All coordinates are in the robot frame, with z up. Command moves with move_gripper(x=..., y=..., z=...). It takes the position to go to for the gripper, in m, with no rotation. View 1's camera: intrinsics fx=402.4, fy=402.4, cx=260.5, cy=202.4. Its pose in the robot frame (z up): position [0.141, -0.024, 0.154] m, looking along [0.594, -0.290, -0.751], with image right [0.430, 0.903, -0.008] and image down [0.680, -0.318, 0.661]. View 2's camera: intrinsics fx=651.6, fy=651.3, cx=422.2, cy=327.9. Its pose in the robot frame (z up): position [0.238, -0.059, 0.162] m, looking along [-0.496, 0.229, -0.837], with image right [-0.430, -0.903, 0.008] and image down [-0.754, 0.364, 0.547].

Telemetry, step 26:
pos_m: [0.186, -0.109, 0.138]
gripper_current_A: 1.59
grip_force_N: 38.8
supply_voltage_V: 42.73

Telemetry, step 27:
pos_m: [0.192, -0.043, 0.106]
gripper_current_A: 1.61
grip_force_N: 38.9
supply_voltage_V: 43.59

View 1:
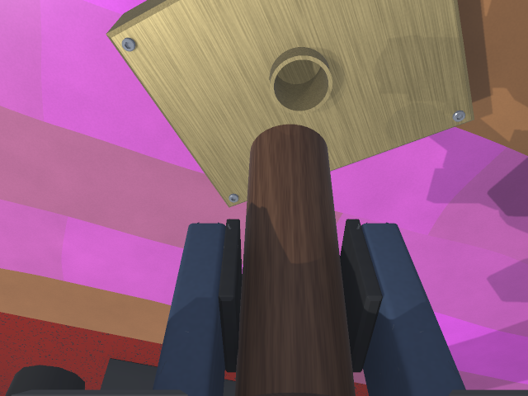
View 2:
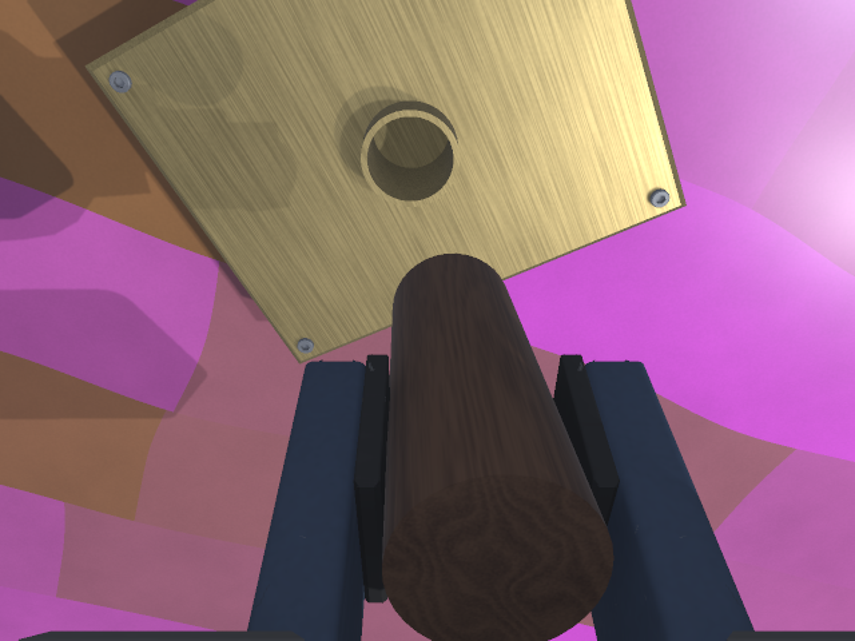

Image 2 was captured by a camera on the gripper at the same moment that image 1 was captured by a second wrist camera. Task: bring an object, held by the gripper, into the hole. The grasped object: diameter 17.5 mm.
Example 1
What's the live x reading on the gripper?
0.192 m
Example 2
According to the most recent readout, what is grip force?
38.9 N
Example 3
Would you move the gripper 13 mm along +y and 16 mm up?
move_gripper(x=0.192, y=-0.030, z=0.122)
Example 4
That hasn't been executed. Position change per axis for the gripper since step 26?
[0.006, 0.066, -0.032]
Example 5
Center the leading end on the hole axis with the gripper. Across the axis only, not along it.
move_gripper(x=0.201, y=-0.040, z=0.106)
